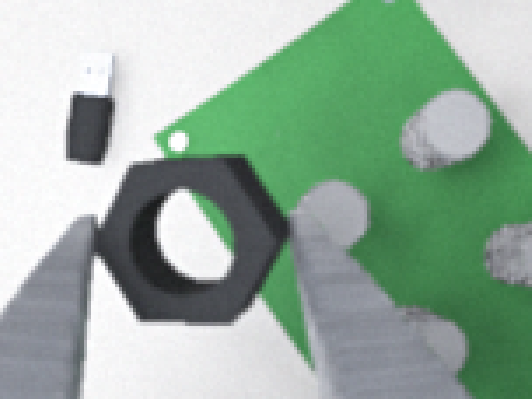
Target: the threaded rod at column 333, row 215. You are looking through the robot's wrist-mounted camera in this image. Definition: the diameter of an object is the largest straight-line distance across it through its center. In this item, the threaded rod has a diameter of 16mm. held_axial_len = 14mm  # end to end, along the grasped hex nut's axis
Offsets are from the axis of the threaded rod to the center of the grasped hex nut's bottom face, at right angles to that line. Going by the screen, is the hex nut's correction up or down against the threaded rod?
The correction is up on the screen.
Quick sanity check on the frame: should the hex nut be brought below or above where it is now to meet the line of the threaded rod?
Above
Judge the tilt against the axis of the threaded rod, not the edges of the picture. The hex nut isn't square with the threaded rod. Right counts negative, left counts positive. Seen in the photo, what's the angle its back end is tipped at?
12°
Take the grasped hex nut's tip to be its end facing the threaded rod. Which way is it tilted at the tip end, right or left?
right
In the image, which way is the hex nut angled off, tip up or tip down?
Tip up
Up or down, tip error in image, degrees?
Up 8°
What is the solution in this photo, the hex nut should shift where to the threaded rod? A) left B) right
B
